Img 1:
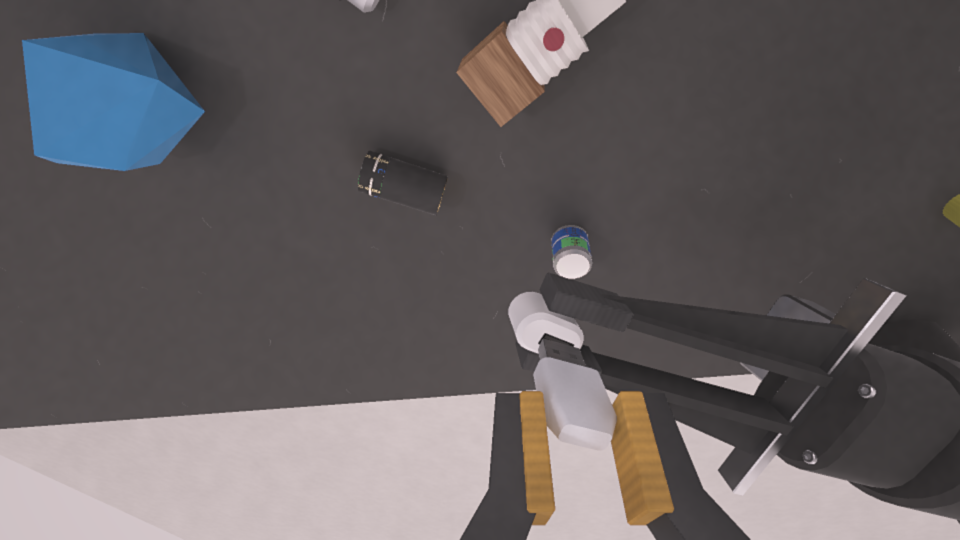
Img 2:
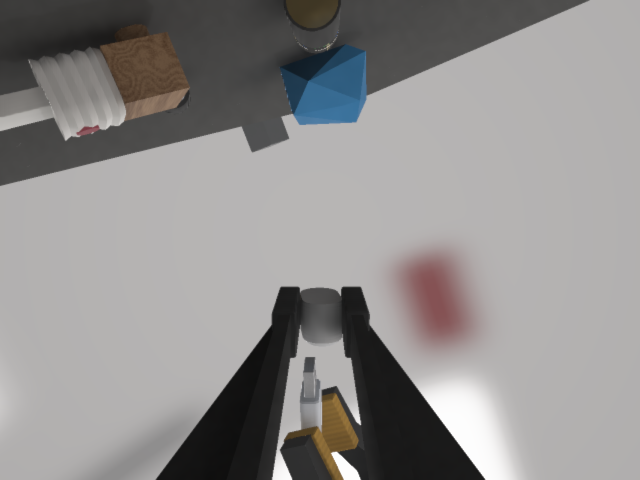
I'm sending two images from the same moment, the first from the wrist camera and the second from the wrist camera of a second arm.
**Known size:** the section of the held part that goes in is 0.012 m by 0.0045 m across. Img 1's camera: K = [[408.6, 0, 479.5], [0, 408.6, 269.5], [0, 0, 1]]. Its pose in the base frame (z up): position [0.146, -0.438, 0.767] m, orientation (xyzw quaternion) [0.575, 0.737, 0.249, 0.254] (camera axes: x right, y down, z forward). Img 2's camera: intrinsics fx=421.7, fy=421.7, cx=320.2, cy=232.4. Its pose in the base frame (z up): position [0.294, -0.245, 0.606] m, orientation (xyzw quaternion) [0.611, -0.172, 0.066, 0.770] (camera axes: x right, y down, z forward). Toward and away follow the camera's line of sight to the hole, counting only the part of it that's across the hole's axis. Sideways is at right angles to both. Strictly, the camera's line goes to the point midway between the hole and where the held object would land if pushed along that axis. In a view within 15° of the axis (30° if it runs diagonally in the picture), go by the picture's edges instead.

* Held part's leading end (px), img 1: [558, 348]
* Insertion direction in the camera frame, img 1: [-0.11, -0.41, 0.90]
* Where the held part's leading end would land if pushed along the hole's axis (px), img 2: [309, 332]
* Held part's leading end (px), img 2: [309, 363]
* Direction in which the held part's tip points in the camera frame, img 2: [-0.04, -0.97, -0.22]
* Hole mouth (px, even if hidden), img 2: [324, 338]
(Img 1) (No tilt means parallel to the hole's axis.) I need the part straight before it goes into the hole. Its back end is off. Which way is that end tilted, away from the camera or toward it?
Toward the camera.
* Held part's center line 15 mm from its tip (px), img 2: [310, 396]
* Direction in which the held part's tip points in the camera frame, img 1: [0.00, -0.41, 0.91]
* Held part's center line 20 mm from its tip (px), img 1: [571, 393]
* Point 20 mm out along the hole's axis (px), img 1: [574, 382]
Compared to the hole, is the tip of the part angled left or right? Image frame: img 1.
Right.
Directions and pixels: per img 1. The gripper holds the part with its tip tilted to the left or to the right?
The tip is tilted to the right.
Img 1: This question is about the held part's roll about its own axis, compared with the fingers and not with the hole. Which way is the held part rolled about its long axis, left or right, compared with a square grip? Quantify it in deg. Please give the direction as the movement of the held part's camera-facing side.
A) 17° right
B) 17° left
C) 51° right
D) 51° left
A
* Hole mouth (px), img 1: [556, 344]
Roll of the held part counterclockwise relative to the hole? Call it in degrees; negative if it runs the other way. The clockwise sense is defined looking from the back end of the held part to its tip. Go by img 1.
+10
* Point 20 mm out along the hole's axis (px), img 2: [324, 386]
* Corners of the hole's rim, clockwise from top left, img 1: [544, 332], [575, 344], [567, 355], [537, 343]
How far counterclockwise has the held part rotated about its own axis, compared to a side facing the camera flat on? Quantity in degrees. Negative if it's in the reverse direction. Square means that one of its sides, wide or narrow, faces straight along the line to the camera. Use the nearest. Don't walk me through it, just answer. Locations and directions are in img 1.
-36
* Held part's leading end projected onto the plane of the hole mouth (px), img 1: [547, 325]
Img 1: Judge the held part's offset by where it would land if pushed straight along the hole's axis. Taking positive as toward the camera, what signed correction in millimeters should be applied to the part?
-9 mm
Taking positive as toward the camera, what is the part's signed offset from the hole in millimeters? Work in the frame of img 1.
+9 mm
